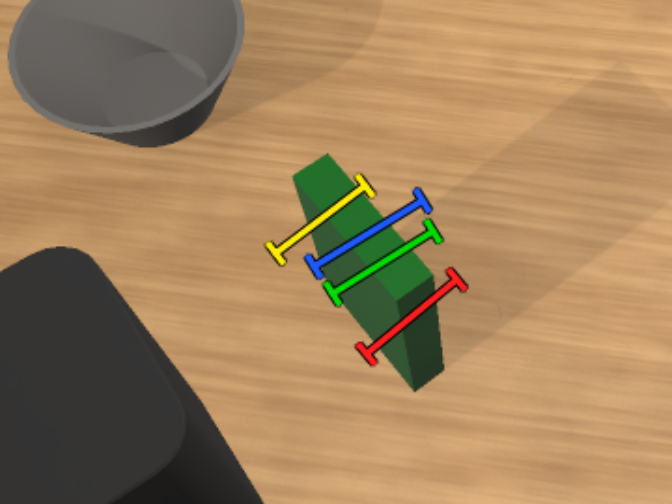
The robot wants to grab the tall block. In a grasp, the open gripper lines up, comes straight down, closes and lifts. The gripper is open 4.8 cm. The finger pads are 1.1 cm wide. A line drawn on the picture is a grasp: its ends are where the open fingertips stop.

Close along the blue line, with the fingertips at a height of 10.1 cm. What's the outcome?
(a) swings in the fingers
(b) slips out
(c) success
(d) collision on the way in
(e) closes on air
e
